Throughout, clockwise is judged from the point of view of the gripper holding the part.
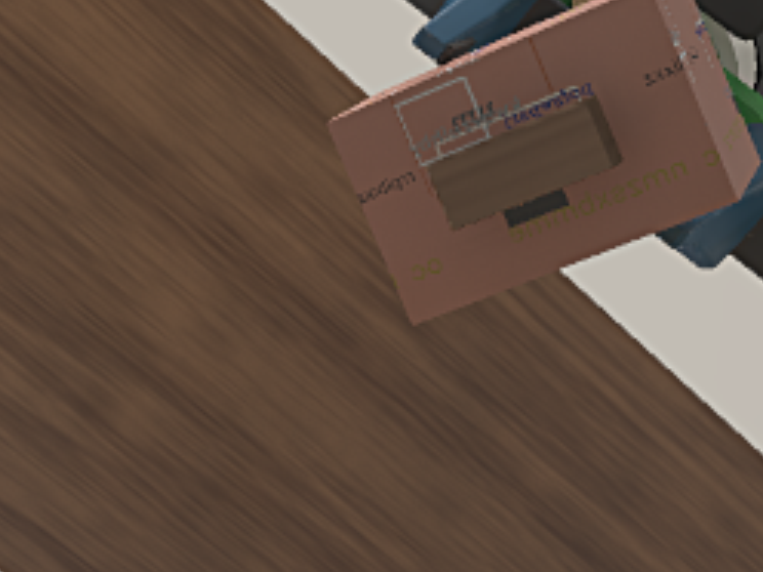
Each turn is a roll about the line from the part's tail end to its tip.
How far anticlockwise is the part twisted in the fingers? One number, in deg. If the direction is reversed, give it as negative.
29
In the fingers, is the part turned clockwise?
No
